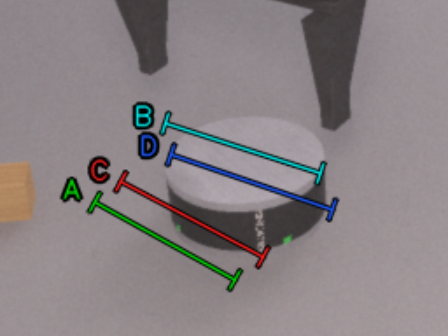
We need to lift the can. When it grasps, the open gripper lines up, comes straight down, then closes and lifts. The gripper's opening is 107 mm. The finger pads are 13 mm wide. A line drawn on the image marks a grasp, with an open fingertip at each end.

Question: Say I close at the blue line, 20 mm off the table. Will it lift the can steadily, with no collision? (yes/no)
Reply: yes
